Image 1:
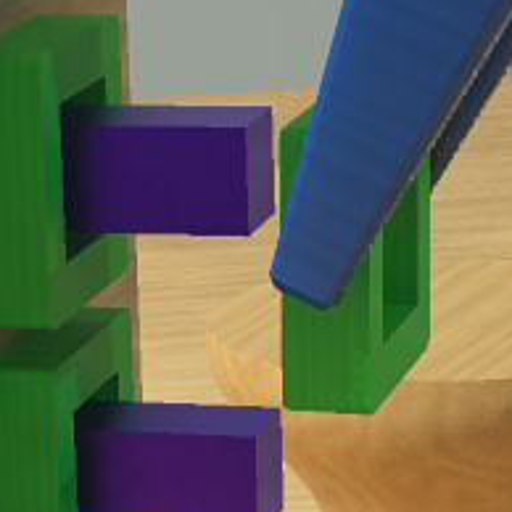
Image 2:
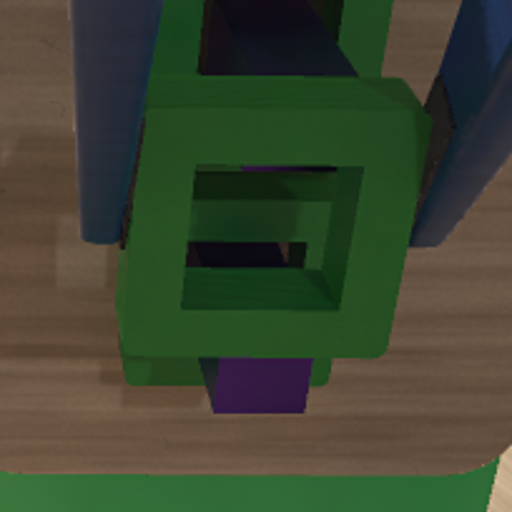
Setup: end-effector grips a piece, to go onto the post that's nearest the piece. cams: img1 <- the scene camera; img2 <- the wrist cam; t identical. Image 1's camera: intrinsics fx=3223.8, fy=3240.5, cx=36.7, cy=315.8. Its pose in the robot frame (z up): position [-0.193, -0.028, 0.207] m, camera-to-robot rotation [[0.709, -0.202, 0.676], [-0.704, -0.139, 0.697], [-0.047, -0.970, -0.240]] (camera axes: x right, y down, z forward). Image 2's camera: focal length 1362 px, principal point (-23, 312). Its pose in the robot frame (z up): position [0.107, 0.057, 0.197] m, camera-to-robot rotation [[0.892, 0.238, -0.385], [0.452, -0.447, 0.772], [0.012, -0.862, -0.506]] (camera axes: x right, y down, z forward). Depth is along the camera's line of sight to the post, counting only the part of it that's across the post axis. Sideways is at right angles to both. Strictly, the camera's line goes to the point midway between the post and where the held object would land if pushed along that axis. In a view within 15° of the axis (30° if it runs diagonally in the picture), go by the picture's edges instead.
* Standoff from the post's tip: 7.4 mm
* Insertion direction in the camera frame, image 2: [-0.01, -0.51, 0.86]
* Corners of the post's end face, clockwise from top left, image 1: (245, 127), (272, 106), (275, 213), (249, 236)
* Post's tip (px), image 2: (299, 124)
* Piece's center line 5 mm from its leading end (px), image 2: (262, 220)
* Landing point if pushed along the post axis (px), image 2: (243, 173)
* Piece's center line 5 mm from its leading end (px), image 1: (358, 242)
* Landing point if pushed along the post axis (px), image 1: (249, 239)
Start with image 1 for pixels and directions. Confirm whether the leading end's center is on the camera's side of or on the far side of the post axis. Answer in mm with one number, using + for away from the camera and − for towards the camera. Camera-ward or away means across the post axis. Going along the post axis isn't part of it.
-4.4
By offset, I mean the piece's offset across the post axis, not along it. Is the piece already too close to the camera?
Yes
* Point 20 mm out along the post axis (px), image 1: (436, 173)
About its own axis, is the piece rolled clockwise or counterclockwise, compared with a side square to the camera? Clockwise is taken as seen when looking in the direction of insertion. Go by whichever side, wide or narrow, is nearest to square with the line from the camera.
Counterclockwise
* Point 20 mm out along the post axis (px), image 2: (339, 197)
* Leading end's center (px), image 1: (314, 240)
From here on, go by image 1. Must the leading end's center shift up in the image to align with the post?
Yes
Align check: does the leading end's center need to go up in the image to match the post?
Yes
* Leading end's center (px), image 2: (254, 200)
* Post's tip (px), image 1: (260, 170)
